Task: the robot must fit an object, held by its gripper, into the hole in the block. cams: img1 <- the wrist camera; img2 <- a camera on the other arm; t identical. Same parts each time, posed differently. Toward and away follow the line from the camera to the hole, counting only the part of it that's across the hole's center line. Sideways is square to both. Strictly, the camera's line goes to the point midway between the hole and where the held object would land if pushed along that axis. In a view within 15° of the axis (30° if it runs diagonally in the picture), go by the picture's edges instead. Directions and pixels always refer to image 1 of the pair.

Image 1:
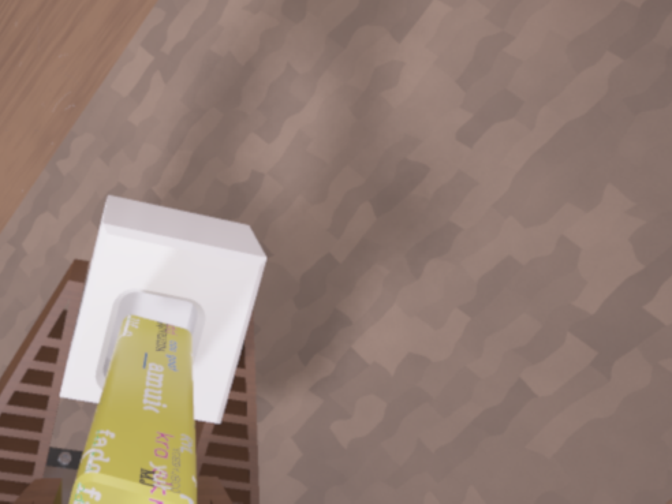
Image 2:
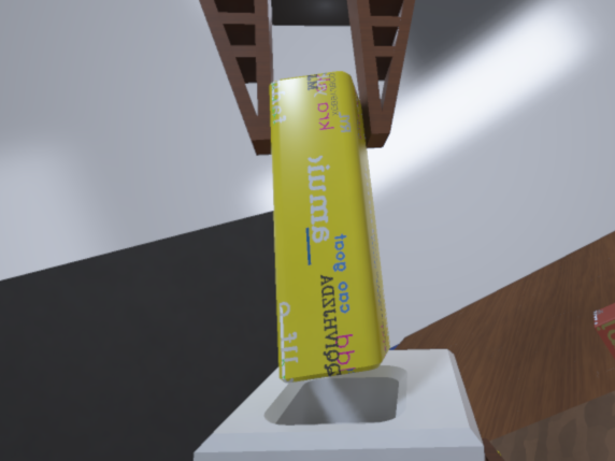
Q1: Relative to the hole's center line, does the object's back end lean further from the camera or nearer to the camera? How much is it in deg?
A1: nearer, 9°
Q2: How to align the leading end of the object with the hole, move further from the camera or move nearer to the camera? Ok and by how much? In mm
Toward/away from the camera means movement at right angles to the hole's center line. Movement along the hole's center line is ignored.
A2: nearer, 1.9 mm
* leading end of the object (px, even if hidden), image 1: [147, 365]

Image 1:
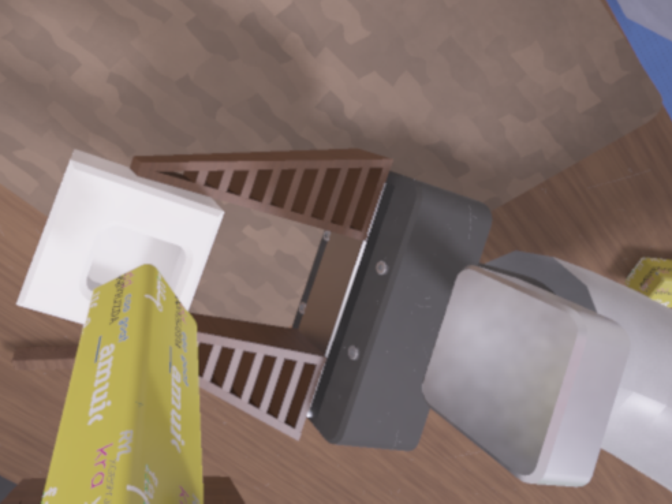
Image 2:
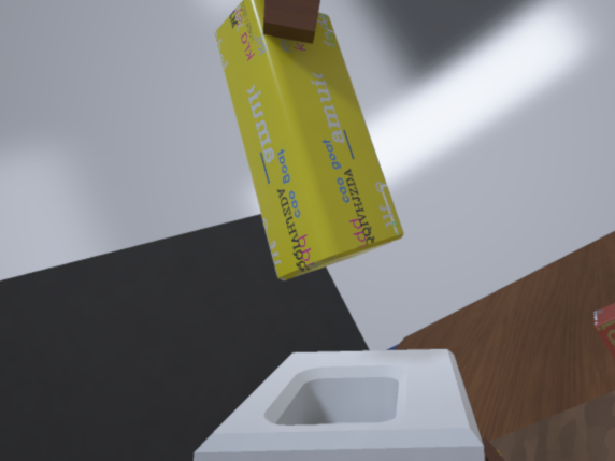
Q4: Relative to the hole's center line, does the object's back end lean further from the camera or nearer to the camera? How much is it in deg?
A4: further, 15°
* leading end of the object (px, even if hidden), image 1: [144, 308]

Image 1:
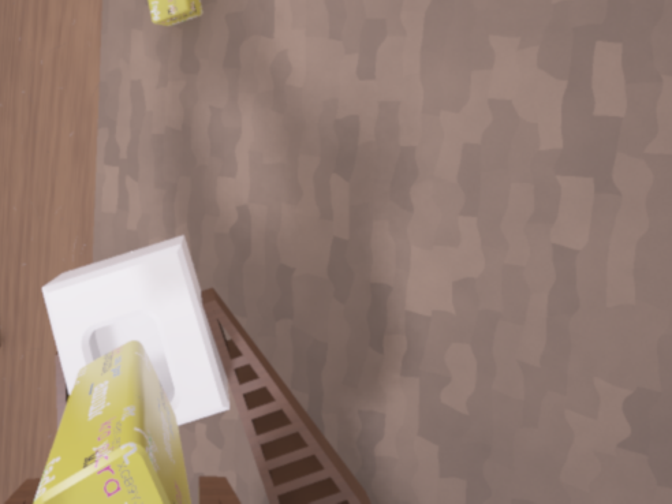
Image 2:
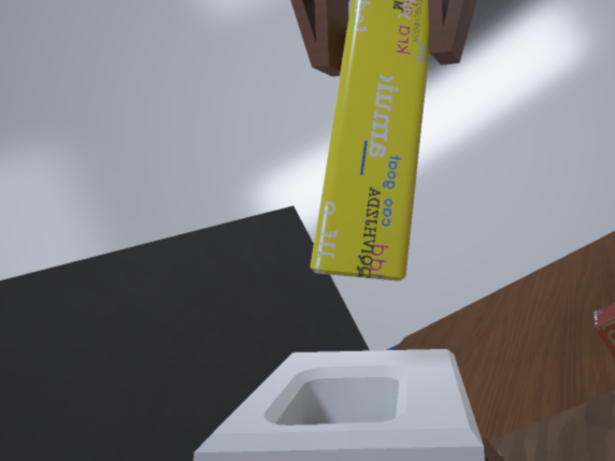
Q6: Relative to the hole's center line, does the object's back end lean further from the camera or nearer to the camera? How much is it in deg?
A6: nearer, 5°
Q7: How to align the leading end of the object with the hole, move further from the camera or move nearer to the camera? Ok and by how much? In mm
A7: further, 1.9 mm
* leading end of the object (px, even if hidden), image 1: [126, 397]

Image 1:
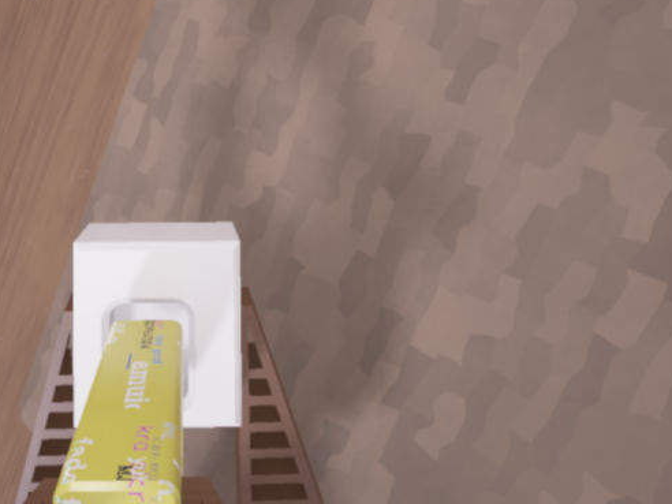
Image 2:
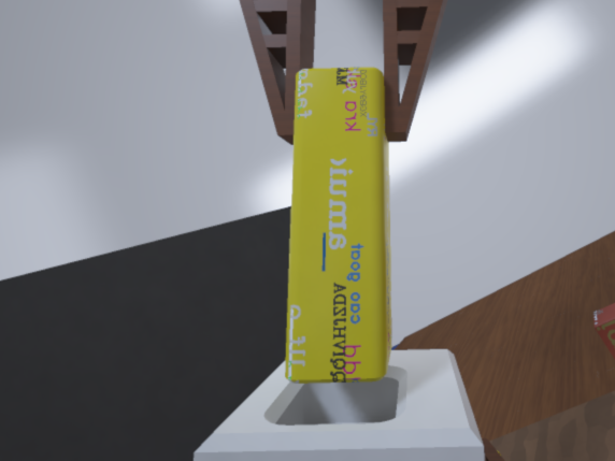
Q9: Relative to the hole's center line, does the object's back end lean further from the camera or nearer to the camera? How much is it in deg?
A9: 0°
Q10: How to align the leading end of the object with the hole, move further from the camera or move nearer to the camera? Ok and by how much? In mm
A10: 0.0 mm
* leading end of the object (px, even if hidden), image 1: [146, 365]

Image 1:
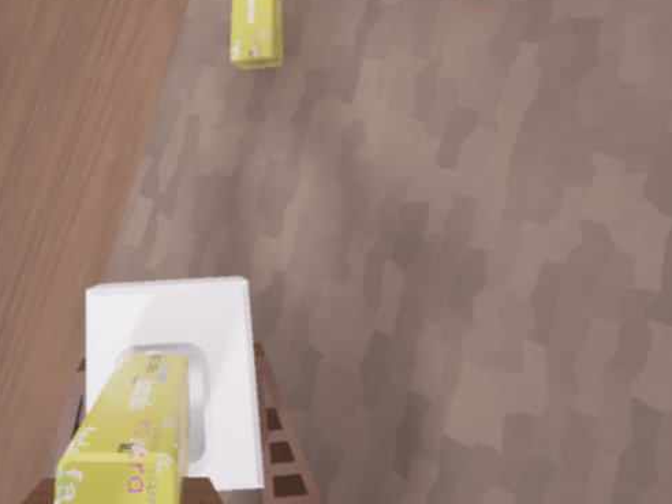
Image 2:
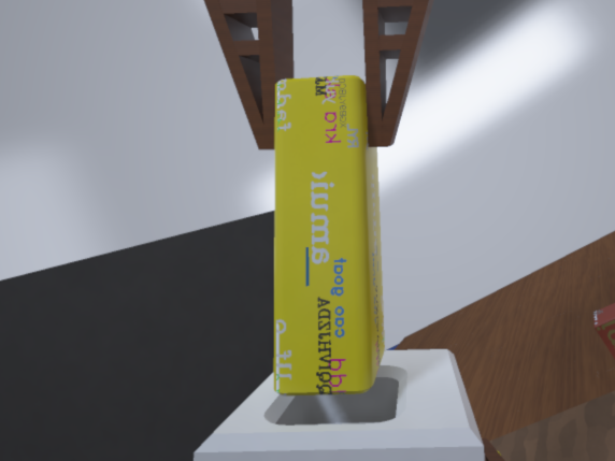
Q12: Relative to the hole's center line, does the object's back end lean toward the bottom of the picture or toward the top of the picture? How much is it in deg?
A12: down, 3°
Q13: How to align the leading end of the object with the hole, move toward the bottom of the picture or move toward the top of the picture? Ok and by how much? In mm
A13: down, 1.6 mm
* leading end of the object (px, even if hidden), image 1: [153, 404]
